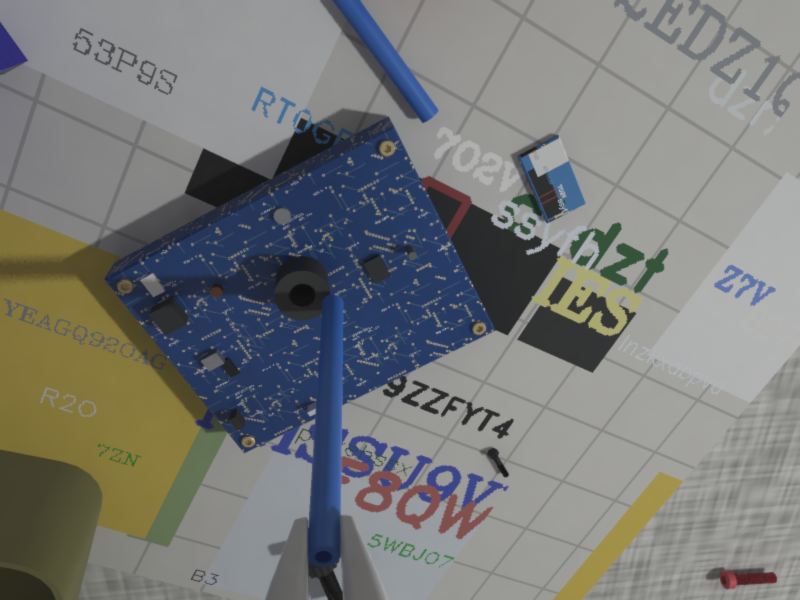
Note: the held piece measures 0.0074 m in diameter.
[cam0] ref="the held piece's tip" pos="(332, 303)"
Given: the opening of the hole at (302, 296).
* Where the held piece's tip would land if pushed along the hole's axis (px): (332, 300)
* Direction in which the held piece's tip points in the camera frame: [-0.07, -0.52, 0.85]
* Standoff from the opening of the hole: 1.9 mm
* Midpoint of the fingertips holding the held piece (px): (324, 532)
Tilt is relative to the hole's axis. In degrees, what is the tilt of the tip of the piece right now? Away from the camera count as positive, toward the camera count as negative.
-5°
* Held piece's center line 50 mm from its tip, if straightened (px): (339, 381)
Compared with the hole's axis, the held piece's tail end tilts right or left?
Left
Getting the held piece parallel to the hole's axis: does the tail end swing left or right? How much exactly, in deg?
Right, 3°
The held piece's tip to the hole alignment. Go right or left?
Left
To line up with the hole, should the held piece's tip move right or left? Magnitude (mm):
Left, 10.6 mm
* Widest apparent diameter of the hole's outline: 26 px
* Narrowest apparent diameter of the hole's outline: 23 px
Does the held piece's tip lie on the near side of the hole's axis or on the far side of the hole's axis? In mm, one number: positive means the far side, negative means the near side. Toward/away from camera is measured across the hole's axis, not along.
2.3
